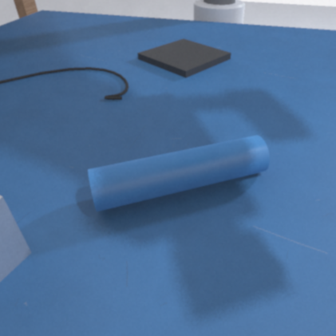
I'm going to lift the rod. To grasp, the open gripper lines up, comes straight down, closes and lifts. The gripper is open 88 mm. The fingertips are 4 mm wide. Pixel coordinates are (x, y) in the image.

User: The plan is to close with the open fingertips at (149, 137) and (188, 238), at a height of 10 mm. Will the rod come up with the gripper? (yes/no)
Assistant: yes
